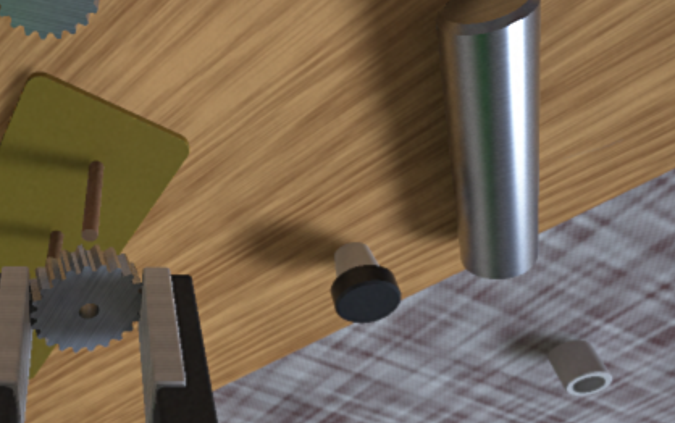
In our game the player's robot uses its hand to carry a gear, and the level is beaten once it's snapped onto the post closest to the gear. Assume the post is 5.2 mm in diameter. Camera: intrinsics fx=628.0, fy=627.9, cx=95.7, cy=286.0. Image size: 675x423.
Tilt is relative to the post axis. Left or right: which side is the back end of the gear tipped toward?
Right

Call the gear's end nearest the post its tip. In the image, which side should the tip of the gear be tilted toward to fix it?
Right

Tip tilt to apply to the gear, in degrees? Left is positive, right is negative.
-15°

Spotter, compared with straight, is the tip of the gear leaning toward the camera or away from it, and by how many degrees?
Away from the camera, 5°

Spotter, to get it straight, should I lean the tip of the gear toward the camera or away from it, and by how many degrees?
Toward the camera, 5°
